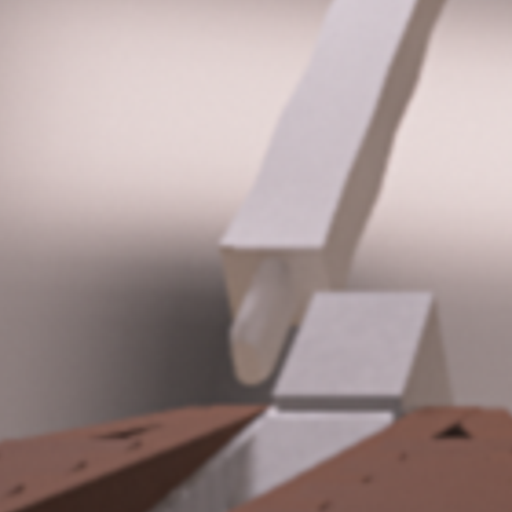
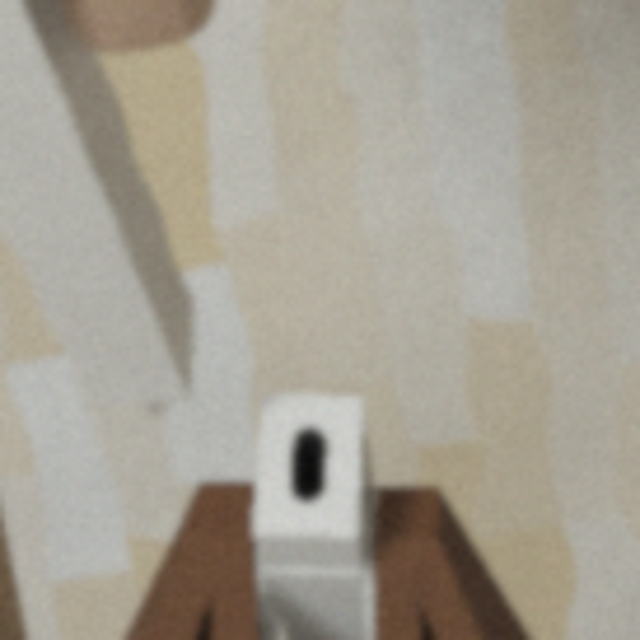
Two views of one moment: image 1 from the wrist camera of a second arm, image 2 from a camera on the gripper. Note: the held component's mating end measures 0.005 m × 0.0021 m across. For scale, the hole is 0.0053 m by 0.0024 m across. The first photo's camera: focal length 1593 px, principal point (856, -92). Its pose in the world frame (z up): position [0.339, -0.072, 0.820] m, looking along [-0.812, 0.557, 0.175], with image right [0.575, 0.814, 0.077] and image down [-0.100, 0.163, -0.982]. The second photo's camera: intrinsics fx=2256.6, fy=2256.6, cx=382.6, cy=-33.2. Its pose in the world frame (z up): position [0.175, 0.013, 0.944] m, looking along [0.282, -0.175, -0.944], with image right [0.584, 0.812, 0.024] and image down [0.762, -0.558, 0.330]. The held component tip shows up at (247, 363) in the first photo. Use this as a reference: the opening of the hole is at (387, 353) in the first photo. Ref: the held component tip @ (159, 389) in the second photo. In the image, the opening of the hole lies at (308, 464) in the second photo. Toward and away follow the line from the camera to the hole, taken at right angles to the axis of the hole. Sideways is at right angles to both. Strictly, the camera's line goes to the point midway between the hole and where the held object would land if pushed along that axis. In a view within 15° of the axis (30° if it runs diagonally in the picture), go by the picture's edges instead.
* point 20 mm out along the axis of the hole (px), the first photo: (458, 146)
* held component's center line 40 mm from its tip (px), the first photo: (386, 16)
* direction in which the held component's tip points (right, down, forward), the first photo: [0.04, 0.49, -0.87]
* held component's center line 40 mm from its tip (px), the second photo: (40, 122)
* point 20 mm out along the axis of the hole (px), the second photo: (286, 359)
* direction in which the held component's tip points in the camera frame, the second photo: [0.08, 0.52, 0.85]
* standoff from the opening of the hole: 3.2 mm
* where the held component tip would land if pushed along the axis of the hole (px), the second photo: (165, 404)
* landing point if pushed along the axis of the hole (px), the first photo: (229, 401)
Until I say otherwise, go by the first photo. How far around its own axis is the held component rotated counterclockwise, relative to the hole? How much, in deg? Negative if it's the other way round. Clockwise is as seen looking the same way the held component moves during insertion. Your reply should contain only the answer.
2
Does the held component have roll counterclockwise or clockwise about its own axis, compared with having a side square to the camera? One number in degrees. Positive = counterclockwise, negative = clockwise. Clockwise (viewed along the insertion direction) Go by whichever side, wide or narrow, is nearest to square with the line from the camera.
-23
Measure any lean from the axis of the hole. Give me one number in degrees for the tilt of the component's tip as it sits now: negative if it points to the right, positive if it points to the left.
-2°
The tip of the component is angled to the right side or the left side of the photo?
It is angled to the right side.
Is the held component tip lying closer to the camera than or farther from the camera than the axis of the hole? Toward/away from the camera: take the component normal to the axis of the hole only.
farther
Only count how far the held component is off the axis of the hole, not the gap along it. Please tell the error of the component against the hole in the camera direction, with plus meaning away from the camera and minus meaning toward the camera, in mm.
+8.0 mm
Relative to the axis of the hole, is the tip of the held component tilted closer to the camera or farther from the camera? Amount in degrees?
closer, 1°
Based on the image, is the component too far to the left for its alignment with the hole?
Yes
